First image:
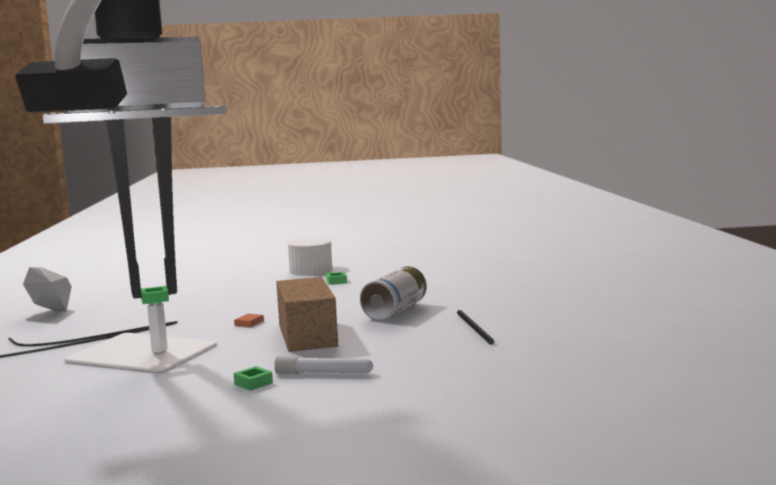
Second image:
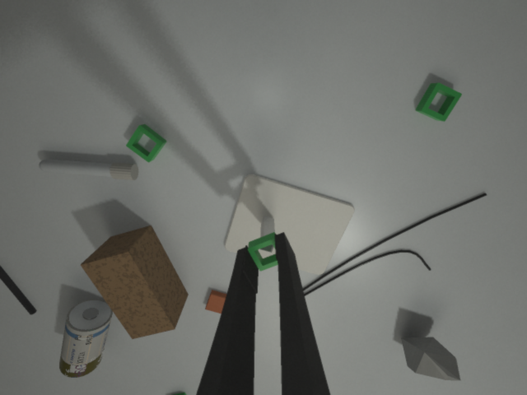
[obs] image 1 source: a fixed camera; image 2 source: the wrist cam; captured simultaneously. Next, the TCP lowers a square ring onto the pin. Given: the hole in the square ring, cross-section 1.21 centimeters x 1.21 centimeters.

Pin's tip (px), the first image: [155, 303]
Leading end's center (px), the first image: [154, 300]
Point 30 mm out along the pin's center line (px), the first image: [151, 262]
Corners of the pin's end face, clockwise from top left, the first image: [149, 303], [154, 301], [160, 302], [155, 304]
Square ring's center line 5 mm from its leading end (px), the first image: [154, 293]
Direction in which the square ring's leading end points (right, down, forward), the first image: [0.04, 0.98, 0.18]
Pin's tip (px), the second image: [267, 247]
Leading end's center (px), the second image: [267, 248]
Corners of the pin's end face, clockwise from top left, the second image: [264, 242], [273, 244], [270, 251], [262, 249]
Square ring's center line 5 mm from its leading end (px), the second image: [267, 252]
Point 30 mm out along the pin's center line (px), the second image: [267, 278]
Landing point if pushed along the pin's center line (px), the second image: [267, 246]
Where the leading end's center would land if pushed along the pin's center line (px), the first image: [155, 303]

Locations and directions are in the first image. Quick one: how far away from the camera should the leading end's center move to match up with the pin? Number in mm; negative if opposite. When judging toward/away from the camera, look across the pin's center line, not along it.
0.8
